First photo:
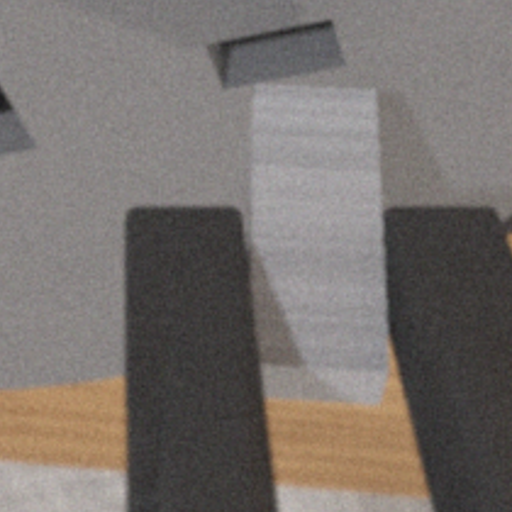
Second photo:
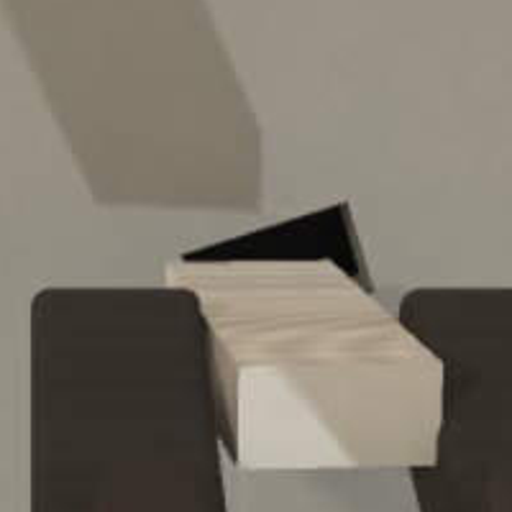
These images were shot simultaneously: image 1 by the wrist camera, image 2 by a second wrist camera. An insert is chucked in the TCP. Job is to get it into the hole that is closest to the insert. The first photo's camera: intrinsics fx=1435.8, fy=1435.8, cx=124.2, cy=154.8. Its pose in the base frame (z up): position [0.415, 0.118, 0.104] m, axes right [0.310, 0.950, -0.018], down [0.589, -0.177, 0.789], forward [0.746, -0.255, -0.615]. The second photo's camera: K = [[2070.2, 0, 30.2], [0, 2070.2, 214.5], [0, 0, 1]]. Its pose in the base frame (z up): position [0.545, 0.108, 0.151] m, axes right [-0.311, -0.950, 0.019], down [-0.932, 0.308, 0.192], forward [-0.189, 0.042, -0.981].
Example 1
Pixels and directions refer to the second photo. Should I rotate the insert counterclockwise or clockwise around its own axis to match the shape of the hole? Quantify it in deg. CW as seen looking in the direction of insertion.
Counterclockwise, 18.1 degrees

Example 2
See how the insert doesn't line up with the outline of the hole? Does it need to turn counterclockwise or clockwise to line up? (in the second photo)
counterclockwise

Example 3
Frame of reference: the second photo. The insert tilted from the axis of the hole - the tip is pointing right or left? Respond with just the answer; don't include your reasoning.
Left

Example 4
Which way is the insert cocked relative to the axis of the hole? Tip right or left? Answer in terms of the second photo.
Left

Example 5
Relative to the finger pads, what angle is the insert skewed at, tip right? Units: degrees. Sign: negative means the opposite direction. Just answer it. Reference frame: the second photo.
-3.9

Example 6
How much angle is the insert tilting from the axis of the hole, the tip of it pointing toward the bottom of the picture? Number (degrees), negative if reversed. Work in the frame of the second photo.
1.3

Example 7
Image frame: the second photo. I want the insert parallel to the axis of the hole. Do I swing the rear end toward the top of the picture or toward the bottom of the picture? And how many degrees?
Down, 1.3 degrees

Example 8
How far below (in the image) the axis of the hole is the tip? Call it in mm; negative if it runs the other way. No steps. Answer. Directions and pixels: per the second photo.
0
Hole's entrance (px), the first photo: (276, 55)
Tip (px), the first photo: (311, 106)
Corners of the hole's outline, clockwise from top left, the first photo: (204, 44), (332, 18), (346, 66), (223, 89)
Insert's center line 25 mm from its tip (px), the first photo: (315, 359)
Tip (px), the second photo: (247, 302)
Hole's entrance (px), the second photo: (278, 273)
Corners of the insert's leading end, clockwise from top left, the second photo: (166, 262), (329, 260), (327, 342), (166, 345)
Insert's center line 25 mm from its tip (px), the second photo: (331, 405)
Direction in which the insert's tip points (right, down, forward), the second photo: [-0.07, -0.17, 0.98]
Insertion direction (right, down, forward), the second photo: [-0.02, -0.19, 0.98]
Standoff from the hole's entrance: 6 mm
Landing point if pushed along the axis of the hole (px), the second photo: (236, 280)
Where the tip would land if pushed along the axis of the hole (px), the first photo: (307, 52)
